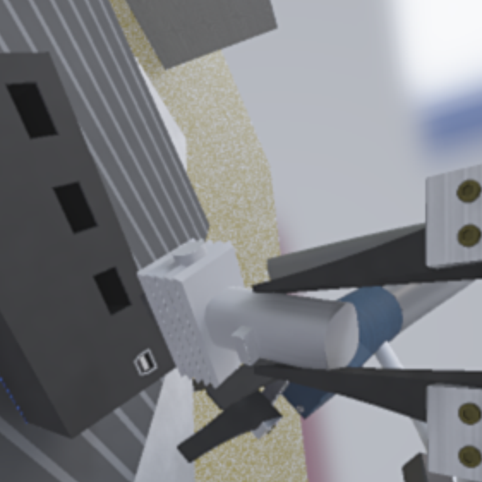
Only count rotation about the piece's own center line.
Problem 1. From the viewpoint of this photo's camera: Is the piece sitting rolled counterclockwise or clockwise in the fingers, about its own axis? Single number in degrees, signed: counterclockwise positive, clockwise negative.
32
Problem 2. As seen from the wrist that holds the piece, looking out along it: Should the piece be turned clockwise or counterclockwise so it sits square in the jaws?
Clockwise
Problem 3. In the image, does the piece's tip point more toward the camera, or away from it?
Away
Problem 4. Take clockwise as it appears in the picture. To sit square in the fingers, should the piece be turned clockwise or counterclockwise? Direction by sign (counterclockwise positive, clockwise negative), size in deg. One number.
-32
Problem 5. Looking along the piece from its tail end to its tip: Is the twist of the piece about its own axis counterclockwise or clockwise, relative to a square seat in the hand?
Counterclockwise
